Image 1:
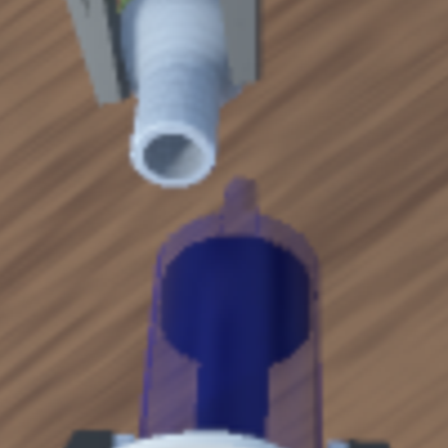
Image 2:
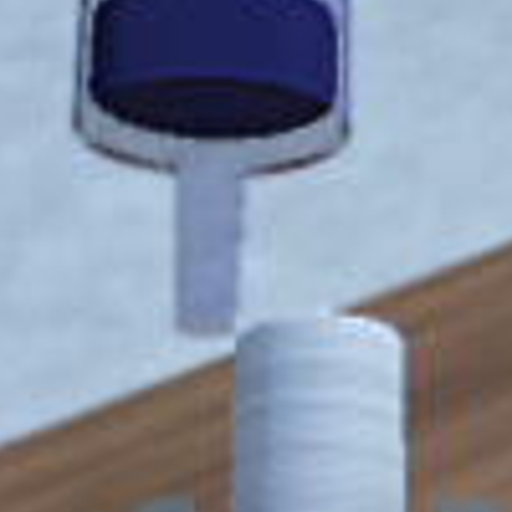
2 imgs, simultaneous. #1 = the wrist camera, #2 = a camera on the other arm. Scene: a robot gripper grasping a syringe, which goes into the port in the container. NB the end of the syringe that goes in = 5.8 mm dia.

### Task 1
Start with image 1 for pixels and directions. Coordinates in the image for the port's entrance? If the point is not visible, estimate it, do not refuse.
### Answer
(173, 157)
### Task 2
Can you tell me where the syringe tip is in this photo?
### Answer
(241, 189)
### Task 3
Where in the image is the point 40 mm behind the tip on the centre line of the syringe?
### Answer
(231, 415)
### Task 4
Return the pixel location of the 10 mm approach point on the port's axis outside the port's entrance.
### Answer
(168, 205)
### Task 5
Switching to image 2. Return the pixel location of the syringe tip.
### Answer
(204, 329)
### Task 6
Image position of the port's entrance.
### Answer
(319, 336)
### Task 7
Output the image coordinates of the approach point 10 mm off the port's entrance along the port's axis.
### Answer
(320, 205)
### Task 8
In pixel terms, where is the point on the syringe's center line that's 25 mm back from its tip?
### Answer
(215, 26)
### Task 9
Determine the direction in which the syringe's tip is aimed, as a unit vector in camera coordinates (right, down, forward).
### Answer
[-0.01, 0.92, -0.39]
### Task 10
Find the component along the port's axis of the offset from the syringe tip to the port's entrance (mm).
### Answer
2.2 mm
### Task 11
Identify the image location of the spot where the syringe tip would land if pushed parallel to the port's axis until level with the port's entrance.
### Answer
(203, 357)
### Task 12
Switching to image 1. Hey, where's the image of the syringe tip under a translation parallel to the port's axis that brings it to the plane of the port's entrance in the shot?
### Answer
(242, 179)
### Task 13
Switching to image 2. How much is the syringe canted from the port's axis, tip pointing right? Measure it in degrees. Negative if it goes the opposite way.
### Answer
0
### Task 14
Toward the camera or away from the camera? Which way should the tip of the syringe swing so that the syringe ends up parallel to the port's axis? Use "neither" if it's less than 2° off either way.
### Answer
neither
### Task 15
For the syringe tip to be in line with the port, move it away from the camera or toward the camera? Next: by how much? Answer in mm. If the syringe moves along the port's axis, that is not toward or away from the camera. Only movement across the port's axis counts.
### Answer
toward, 6.2 mm
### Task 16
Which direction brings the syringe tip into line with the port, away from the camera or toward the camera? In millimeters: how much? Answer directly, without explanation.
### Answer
toward, 6.2 mm
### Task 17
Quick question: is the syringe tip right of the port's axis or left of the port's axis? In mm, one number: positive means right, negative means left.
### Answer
-8.4
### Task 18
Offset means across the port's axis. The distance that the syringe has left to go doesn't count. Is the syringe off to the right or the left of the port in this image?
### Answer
The left
